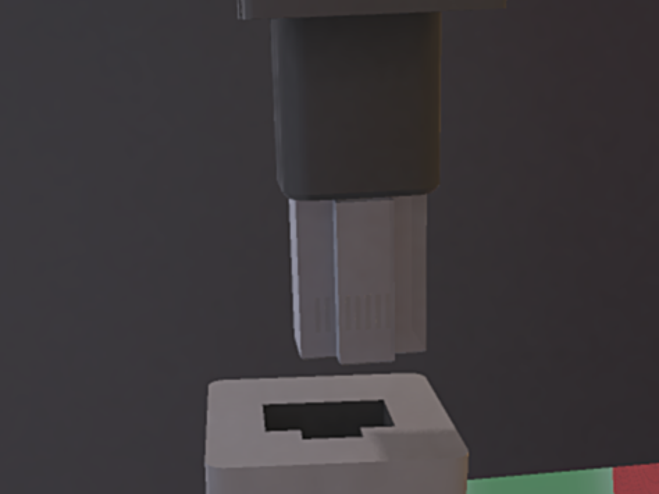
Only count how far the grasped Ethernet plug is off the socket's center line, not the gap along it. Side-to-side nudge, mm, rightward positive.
-3.0 mm

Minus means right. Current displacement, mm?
-3.0 mm

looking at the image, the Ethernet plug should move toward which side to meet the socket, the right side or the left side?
the left side

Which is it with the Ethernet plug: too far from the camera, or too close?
Too far from the camera, 0.8 mm.
